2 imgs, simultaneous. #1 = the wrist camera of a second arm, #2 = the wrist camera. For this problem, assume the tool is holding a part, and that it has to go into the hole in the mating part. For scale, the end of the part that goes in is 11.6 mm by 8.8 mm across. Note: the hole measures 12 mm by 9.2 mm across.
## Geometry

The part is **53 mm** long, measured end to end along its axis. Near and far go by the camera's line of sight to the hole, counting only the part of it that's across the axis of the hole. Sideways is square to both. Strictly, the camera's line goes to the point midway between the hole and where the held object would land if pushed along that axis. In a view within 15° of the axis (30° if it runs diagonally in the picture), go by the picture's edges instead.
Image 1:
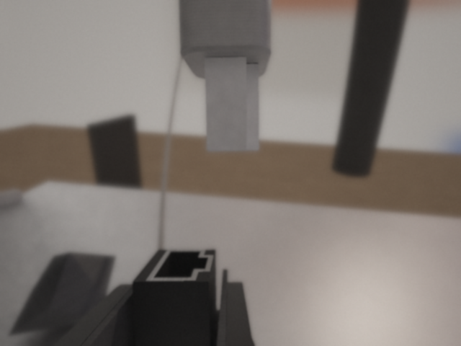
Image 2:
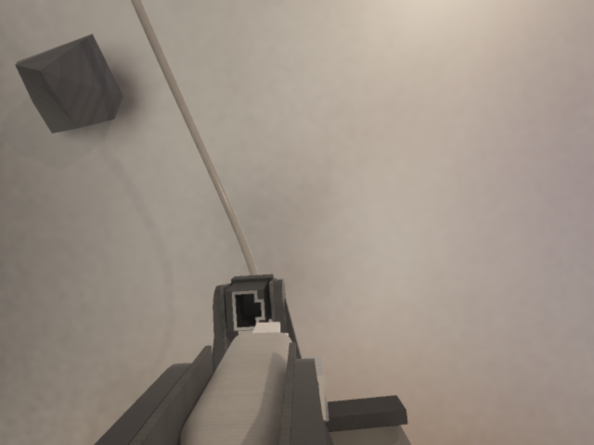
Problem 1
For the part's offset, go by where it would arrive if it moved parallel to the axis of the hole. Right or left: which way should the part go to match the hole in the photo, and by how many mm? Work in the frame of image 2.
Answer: Left, 11.0 mm
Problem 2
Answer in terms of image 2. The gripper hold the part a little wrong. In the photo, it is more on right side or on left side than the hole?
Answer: Right side
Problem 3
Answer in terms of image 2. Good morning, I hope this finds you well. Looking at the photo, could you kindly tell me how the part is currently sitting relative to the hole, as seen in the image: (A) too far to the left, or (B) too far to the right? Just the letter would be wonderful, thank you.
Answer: B
